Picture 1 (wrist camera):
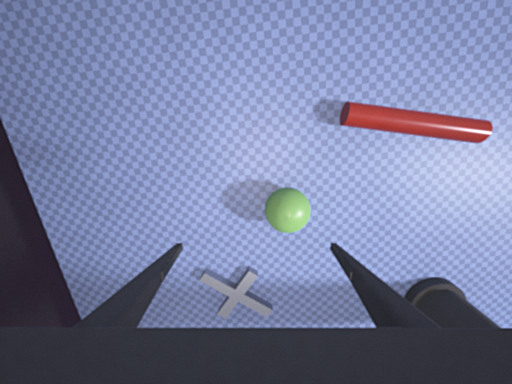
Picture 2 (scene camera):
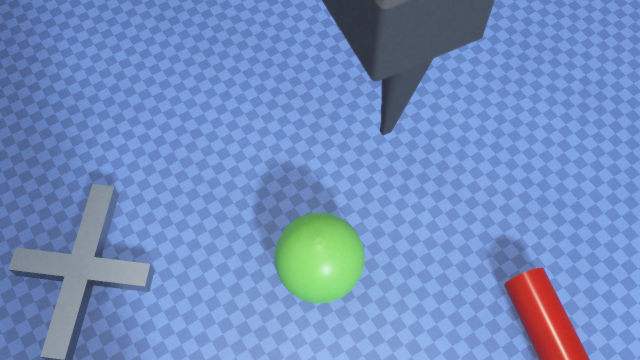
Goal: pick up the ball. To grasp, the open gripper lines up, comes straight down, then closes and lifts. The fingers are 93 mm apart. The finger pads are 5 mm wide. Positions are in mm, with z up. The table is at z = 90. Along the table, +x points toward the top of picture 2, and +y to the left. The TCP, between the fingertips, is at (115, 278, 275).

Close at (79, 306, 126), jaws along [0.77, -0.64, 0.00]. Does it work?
No
